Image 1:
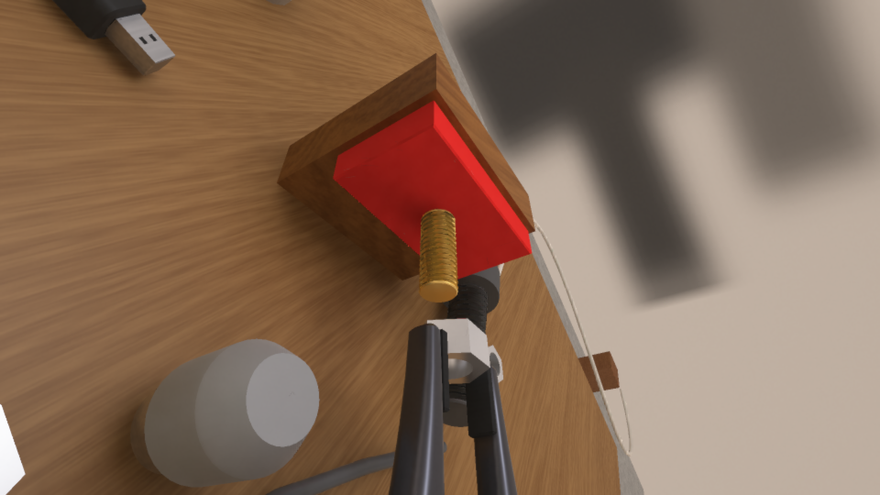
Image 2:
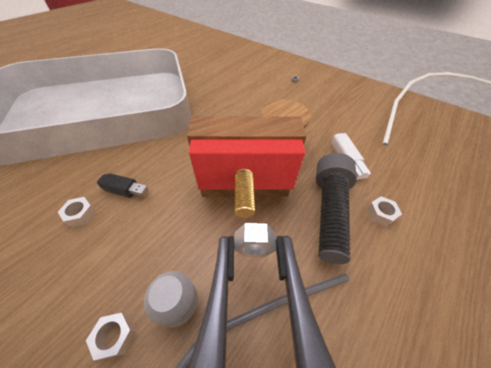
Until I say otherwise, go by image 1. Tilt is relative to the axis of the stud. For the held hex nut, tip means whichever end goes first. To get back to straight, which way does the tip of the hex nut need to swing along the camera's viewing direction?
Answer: Toward the camera

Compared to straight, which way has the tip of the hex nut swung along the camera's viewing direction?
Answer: Away from the camera

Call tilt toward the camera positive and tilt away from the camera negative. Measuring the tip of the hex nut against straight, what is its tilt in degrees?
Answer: -3.3°

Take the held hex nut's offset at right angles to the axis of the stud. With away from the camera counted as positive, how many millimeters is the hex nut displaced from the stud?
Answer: 5 mm

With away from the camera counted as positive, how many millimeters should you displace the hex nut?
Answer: -5 mm

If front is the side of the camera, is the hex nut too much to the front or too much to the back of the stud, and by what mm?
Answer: Too much to the back, 5 mm.

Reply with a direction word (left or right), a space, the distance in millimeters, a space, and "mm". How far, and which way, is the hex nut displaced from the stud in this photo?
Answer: right 3 mm

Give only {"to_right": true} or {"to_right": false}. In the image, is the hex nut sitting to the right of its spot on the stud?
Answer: {"to_right": true}

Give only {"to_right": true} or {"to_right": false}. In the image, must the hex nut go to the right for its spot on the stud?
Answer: {"to_right": false}
